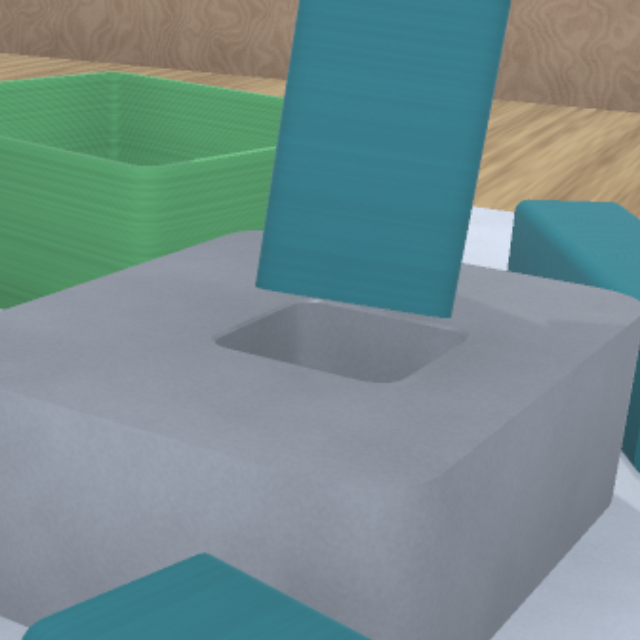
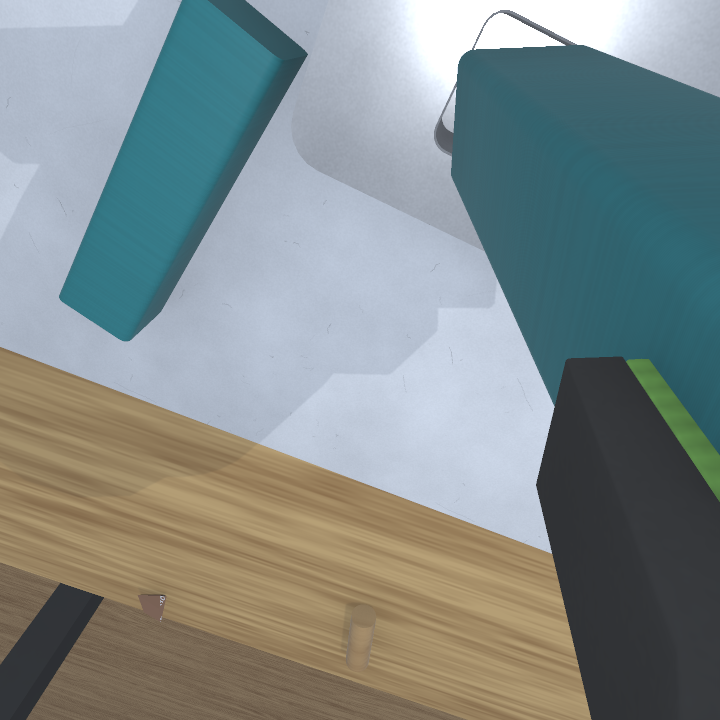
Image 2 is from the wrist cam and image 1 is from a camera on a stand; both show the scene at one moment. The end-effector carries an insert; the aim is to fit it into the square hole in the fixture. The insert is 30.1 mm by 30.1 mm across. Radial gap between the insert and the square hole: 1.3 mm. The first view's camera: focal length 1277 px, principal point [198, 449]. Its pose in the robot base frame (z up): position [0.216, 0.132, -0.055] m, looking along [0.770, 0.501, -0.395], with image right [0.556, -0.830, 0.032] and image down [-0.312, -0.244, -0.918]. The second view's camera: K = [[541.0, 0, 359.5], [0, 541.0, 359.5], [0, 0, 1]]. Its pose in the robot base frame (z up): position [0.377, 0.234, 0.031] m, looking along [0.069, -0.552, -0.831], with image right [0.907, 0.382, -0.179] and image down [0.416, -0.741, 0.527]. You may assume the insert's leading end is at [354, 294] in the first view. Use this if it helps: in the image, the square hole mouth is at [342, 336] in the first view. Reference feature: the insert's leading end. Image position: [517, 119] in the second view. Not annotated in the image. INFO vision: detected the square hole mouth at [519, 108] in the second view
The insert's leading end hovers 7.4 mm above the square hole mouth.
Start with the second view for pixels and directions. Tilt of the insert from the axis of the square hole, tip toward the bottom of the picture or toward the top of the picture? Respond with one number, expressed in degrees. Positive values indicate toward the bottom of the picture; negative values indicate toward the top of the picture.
-4.4

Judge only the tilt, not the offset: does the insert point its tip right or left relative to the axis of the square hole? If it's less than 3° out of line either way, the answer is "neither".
left

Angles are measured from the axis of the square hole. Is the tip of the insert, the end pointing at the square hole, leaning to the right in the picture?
No

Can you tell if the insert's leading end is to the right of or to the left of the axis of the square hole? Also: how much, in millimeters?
0.6 mm left

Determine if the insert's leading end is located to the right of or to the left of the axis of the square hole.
left

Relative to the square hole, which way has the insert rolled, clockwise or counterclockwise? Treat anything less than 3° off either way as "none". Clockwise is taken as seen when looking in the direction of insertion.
counterclockwise

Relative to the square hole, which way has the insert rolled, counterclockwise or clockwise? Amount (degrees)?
24.6° counterclockwise

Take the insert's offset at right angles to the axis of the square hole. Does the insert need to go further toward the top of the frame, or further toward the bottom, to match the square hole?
Further toward the top

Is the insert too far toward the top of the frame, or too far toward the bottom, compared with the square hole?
Too far toward the bottom

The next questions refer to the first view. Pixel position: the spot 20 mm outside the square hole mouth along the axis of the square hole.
[351, 216]

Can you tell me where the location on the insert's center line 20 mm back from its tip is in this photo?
[376, 169]

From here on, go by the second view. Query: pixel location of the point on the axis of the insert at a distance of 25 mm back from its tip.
[548, 150]

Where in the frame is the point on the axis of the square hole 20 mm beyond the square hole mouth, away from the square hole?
[525, 121]

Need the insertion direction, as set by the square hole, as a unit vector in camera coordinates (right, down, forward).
[0.18, -0.53, 0.83]

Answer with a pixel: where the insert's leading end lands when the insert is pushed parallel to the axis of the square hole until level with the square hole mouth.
[515, 115]

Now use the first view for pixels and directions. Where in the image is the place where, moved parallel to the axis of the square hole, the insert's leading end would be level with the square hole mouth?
[350, 338]
